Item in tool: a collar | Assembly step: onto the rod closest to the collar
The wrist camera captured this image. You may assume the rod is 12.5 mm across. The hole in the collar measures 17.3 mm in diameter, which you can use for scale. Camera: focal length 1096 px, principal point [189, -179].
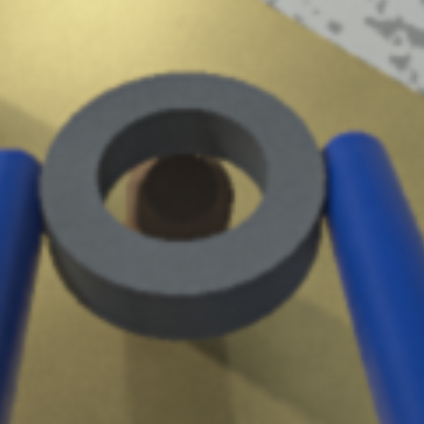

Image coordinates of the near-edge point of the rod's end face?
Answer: [176, 223]

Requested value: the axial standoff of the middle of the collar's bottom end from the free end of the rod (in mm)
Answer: 7.6 mm

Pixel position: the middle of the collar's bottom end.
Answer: [184, 217]

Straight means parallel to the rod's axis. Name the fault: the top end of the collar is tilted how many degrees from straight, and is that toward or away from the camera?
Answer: 17 degrees away from the camera

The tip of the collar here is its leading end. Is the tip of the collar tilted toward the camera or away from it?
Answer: toward

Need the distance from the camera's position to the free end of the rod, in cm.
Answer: 13.1 cm

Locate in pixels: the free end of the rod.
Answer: [181, 186]

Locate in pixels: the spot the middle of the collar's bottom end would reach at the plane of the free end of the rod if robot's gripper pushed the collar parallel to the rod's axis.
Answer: [180, 246]

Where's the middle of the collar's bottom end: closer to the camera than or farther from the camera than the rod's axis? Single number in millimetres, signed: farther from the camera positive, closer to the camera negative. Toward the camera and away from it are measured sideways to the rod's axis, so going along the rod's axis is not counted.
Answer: -6.7

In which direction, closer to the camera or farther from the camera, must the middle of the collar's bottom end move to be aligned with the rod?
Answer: Farther

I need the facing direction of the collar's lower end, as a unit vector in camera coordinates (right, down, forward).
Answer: [0.03, 0.86, 0.50]

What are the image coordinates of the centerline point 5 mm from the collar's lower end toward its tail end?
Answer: [183, 184]

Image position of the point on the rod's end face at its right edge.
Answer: [218, 191]
